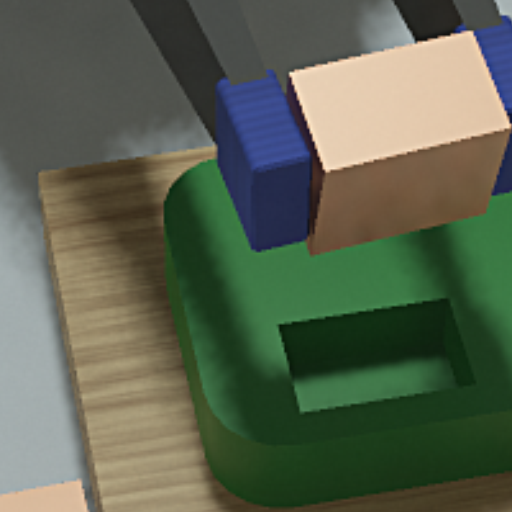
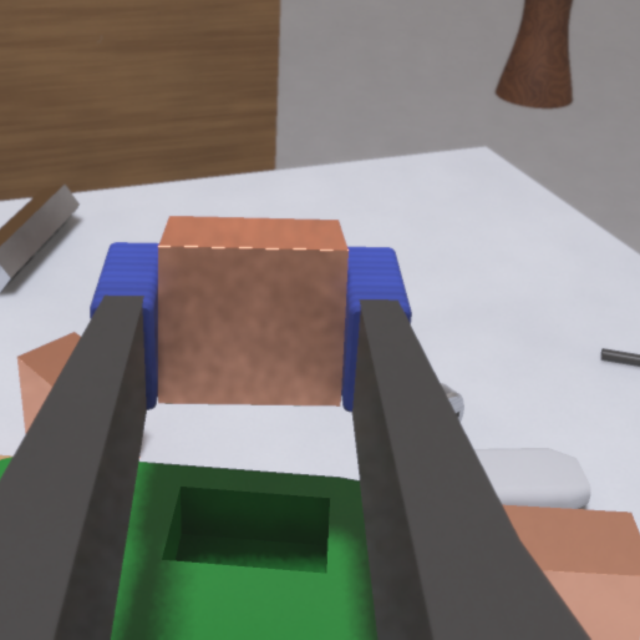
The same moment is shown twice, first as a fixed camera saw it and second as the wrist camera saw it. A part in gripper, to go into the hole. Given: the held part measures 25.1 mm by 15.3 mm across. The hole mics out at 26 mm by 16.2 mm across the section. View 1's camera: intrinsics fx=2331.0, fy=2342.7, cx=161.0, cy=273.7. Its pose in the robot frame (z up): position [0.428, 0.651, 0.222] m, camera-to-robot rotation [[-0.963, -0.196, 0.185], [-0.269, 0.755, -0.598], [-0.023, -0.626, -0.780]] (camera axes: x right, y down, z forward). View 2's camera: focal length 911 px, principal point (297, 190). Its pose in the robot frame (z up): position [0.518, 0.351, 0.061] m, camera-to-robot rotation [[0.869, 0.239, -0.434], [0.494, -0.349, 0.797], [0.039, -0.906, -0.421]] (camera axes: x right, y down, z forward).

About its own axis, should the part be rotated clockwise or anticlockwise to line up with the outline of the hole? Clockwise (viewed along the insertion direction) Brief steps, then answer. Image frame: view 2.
Across its lower end, its midline runs from (163, 379) to (336, 382)
Matched to the hole, that would run from (164, 375) to (336, 386)
So it's rolled about 6° anticlockwise
So: Clockwise

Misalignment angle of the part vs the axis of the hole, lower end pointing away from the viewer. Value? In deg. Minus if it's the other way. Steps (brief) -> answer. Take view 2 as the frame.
If it were straight, the part would be seen about 53° from end-on
It's seen about 65° from end-on
Its top leans 65 - 53 = 12° away from the viewer, so its lower end points toward the viewer
So: -12

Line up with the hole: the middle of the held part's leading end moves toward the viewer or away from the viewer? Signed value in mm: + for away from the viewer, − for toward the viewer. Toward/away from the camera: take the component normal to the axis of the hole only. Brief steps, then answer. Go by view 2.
View 2: lower end at (250, 380), hole at (249, 527)
View 1: lower end at (380, 187), hole at (375, 354)
Let g be the gap along the axis, d the offset away from view 2's camera, and s the offset to the right in view 2
s ≈ -0.4 mm
In view 2 it looks 20.0 mm out along the axis: 0.7 g + 0.71 d = 20.0
In view 1 it looks 22.6 mm out along the axis: 0.6 g - 0.74 d - 0.31 s = 22.6
Solving: g = 32.6 mm, d = -4.0 mm
So: 4.0
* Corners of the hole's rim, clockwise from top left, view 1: (277, 324), (448, 297), (476, 384), (300, 412)
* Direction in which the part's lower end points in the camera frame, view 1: [-0.03, 0.46, 0.89]
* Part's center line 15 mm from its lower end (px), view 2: (252, 283)
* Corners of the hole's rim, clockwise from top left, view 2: (180, 486), (330, 498), (326, 573), (161, 559)
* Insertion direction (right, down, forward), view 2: [-0.04, 0.91, 0.42]
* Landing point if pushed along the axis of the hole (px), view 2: (246, 546)
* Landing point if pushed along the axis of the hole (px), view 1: (369, 332)

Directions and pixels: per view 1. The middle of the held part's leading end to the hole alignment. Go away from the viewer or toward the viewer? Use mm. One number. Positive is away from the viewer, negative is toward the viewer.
-3.9
